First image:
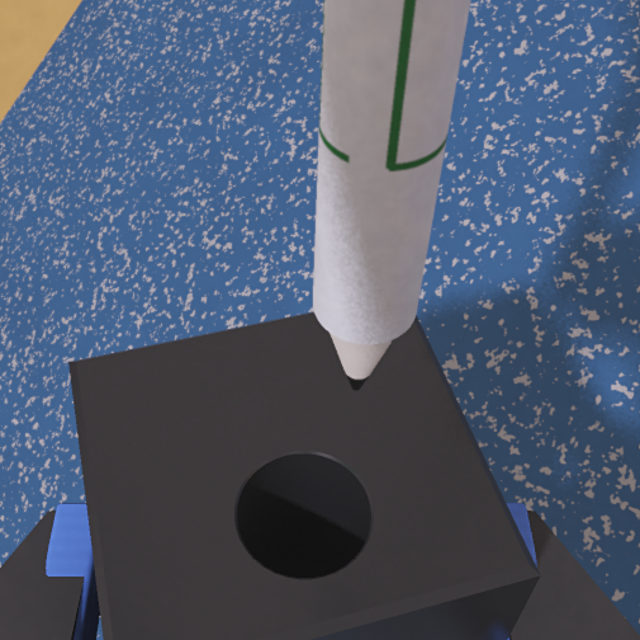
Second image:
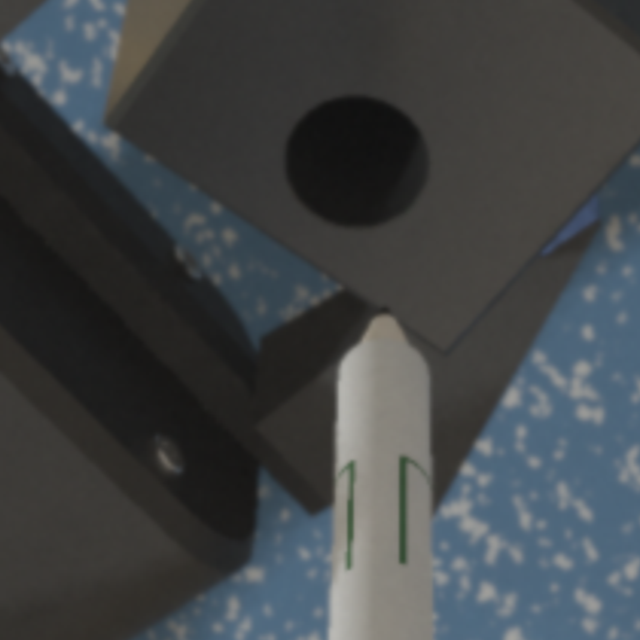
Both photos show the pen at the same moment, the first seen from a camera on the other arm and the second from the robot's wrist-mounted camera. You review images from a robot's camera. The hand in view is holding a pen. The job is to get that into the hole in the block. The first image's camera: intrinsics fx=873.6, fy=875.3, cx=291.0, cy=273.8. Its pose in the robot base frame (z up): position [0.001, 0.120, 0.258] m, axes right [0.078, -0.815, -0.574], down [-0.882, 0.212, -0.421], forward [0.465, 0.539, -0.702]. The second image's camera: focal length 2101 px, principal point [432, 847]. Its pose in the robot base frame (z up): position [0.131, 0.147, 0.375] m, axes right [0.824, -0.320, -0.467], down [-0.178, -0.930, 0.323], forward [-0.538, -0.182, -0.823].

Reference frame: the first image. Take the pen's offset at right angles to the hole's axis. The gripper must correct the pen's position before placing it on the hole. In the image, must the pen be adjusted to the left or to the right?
To the left

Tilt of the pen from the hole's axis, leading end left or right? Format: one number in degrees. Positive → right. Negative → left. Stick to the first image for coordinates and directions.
0

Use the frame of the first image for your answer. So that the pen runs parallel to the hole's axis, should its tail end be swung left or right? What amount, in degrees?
0°

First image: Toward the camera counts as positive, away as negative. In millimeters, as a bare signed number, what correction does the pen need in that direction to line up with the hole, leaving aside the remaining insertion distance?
1

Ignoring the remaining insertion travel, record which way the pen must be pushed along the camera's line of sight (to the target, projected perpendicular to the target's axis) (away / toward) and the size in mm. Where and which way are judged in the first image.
Toward, 1 mm

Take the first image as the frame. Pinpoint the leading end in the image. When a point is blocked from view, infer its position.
[356, 386]

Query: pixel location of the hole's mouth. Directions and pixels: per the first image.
[304, 511]

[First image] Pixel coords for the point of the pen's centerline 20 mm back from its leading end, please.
[372, 225]

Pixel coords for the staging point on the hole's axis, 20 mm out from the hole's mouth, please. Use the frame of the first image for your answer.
[308, 406]

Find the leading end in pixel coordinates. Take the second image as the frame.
[384, 310]

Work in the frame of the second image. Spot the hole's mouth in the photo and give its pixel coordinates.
[356, 164]

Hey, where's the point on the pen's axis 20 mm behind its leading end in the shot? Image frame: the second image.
[383, 432]

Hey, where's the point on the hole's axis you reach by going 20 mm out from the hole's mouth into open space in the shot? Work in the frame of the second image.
[353, 268]

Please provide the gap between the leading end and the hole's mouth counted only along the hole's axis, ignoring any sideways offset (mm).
22

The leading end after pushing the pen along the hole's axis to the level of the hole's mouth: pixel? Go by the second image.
[386, 192]

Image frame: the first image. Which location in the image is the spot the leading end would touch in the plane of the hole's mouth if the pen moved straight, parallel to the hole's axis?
[343, 507]

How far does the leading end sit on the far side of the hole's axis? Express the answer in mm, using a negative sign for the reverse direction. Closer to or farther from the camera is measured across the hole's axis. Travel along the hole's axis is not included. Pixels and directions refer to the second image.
+3

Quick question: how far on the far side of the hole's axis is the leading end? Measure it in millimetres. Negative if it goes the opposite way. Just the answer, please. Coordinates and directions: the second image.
+3
